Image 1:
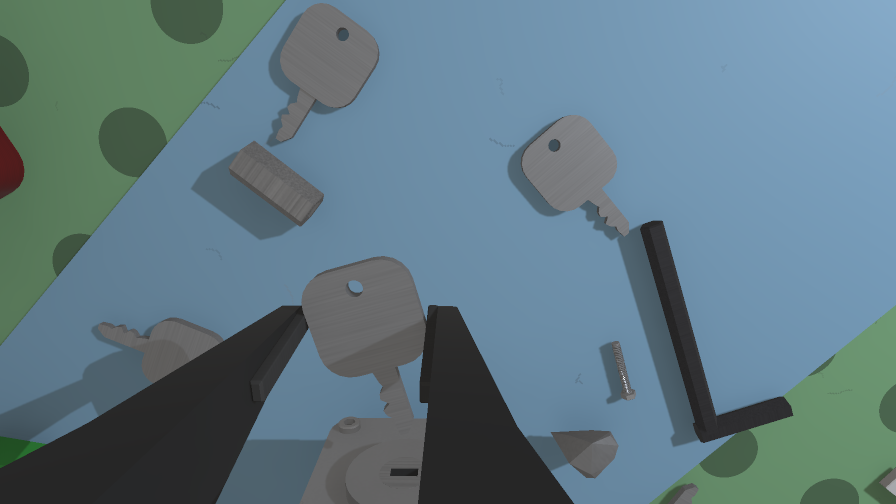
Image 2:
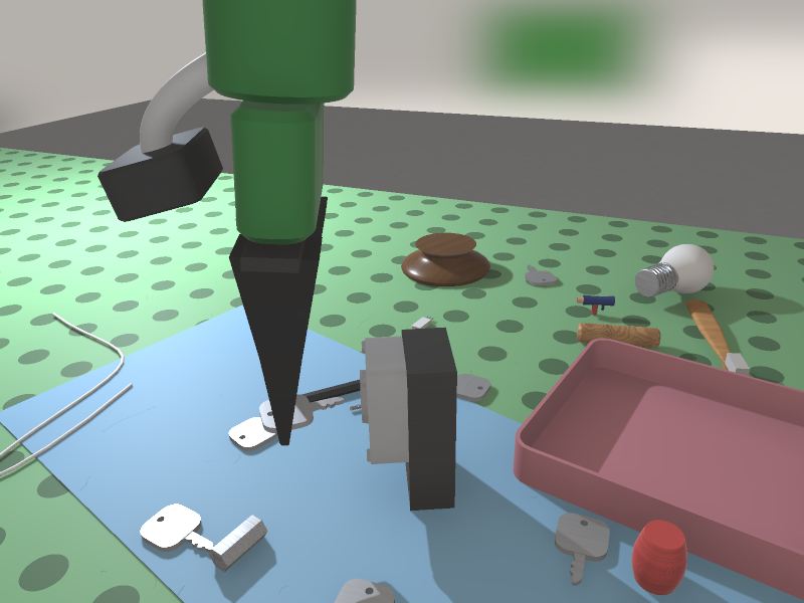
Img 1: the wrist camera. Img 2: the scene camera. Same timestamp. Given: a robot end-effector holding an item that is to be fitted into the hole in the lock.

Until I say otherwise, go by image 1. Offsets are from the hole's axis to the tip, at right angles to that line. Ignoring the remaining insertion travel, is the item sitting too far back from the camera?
Yes.
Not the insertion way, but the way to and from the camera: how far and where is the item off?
2 mm too far from the camera
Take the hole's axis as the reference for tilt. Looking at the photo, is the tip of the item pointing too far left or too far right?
It's pointing too far right.
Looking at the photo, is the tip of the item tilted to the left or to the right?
To the right.
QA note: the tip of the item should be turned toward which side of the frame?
Left
